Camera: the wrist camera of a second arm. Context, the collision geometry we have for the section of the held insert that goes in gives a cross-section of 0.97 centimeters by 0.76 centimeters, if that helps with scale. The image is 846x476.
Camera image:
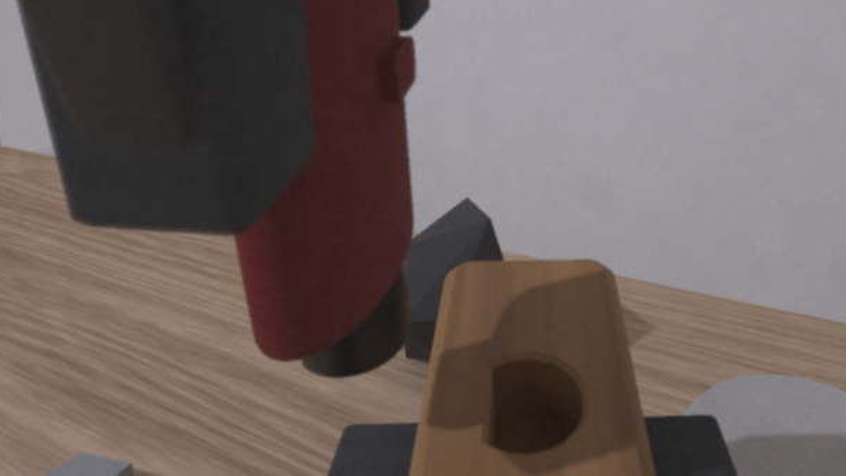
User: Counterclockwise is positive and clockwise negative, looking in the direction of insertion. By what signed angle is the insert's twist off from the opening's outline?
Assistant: -3°

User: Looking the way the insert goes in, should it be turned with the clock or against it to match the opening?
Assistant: Against it

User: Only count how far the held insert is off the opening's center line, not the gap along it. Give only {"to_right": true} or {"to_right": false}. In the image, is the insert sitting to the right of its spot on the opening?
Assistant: {"to_right": false}

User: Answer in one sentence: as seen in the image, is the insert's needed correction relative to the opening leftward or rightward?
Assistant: Its needed correction is rightward.
